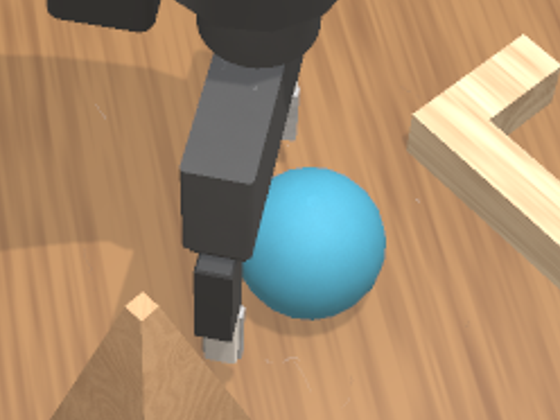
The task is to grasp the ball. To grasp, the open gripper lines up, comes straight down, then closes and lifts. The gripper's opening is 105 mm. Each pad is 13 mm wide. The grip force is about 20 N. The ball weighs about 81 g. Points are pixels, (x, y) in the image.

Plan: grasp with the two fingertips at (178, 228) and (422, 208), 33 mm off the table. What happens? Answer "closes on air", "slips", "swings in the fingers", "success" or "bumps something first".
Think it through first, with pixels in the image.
Way in: clear.
The fingers overlap it by 30 mm from their tips.
Width at the pads: 62 mm
Once gripped, the pads press on it about 10° from head-on.
Weight: about 81 g
Center of mass: (310, 243), 12 mm horizontally from the middle of where it's gripped
The pads can hold that.
Answer: success
